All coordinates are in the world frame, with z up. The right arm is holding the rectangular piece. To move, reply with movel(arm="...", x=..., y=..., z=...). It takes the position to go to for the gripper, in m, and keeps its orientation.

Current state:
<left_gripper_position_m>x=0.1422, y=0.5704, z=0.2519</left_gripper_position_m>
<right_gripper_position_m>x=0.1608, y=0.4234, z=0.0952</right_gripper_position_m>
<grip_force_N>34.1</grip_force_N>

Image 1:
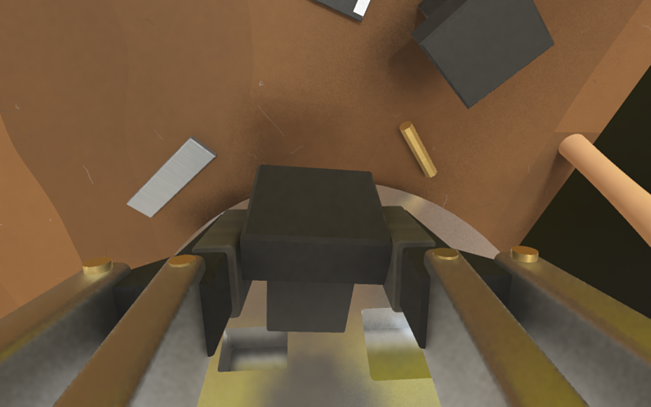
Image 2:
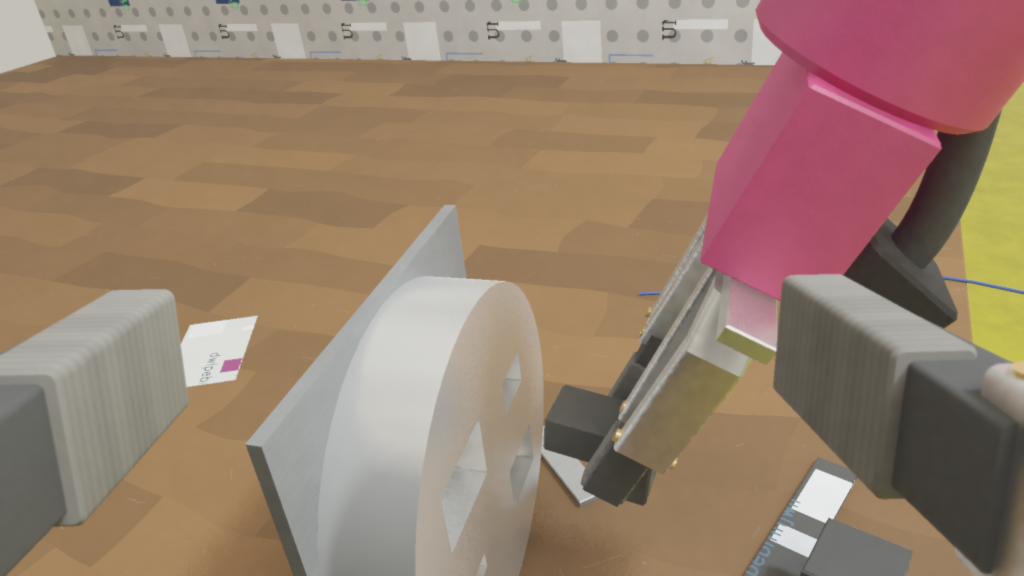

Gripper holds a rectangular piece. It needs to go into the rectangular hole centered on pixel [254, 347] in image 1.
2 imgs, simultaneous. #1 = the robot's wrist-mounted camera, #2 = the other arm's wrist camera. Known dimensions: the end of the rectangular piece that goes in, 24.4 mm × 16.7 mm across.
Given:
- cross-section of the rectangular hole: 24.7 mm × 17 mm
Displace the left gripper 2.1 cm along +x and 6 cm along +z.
movel(arm="left", x=0.1632, y=0.5704, z=0.3119)

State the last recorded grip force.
34.1 N
